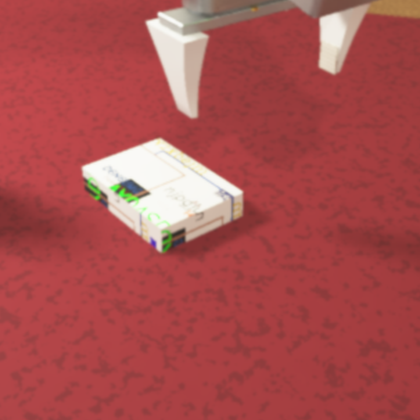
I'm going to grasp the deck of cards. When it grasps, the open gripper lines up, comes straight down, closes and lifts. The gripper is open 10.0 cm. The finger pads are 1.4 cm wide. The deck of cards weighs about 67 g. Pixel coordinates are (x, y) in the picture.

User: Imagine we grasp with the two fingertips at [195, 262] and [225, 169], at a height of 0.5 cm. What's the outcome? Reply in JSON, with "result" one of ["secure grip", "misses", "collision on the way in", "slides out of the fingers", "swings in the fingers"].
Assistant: {"result": "slides out of the fingers"}
